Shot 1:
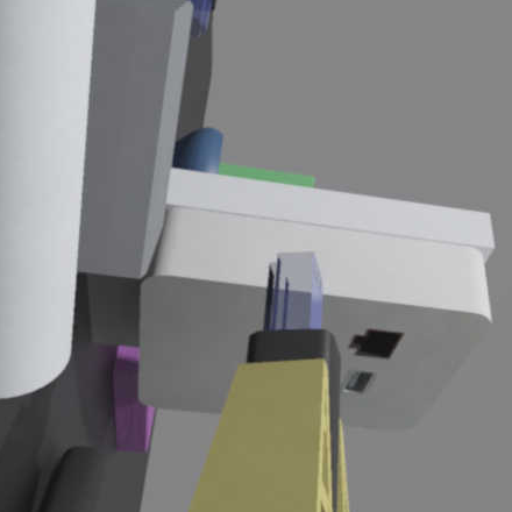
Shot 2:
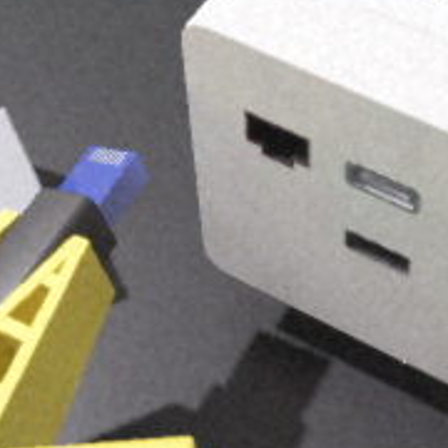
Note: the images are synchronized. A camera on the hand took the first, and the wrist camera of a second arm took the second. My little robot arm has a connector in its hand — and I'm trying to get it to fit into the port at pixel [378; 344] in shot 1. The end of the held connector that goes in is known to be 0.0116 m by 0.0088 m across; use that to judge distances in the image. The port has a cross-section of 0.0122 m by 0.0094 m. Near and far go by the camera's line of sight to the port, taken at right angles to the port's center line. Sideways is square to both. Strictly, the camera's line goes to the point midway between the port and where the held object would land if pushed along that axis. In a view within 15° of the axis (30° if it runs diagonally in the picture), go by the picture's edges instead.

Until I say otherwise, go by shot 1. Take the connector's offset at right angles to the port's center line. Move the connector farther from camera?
Yes
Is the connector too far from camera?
No
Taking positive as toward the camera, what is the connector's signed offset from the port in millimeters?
+38.4 mm
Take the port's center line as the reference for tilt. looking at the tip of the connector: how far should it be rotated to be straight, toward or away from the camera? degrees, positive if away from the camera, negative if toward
+4°
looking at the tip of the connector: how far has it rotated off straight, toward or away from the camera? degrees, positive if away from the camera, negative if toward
-4°
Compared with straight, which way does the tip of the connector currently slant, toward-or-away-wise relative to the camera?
Toward the camera
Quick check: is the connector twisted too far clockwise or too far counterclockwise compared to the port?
counterclockwise
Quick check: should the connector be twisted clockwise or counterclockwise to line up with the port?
clockwise
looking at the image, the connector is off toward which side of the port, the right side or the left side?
the left side
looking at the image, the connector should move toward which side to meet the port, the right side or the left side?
the right side
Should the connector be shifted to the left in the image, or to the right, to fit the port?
It should be shifted to the right.
